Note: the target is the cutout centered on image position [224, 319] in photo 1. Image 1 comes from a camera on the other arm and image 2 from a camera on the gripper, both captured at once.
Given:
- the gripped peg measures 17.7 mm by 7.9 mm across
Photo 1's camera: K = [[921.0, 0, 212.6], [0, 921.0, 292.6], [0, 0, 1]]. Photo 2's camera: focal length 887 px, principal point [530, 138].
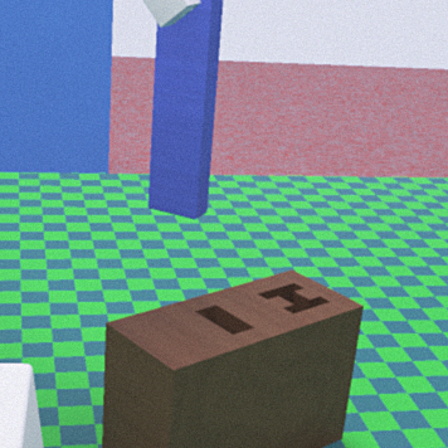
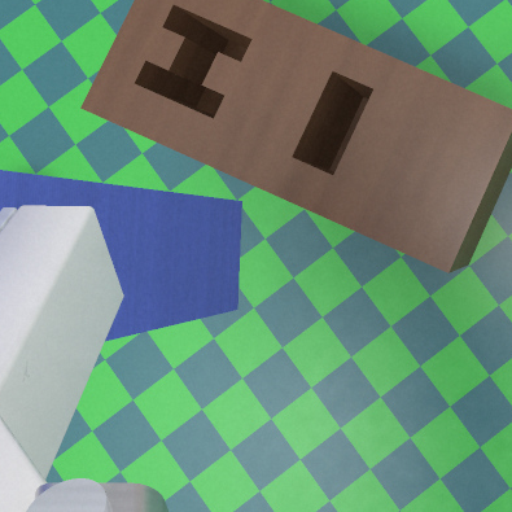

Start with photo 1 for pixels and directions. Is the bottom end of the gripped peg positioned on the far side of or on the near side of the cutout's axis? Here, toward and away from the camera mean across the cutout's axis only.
far side
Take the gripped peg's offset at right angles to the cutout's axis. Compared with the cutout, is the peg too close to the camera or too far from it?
Too far
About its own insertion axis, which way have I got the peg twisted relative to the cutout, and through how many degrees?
Counterclockwise, through 24 degrees.
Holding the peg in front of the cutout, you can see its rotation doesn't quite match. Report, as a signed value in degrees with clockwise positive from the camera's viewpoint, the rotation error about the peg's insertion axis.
-24 degrees
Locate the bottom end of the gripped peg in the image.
[177, 211]
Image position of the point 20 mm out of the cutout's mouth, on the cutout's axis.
[229, 261]
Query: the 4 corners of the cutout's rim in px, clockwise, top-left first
[194, 311], [216, 304], [254, 327], [233, 334]
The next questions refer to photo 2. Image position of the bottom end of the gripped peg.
[217, 254]
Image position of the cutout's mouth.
[332, 122]
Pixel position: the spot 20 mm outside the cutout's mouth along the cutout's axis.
[307, 108]
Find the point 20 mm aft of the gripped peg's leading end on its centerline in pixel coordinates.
[167, 257]
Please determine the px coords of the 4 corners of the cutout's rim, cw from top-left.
[332, 70], [373, 89], [333, 175], [291, 157]
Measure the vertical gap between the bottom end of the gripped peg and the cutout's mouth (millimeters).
26.9
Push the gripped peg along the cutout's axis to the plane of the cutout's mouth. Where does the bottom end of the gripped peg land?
[266, 252]
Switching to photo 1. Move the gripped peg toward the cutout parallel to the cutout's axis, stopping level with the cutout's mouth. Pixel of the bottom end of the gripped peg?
[172, 286]
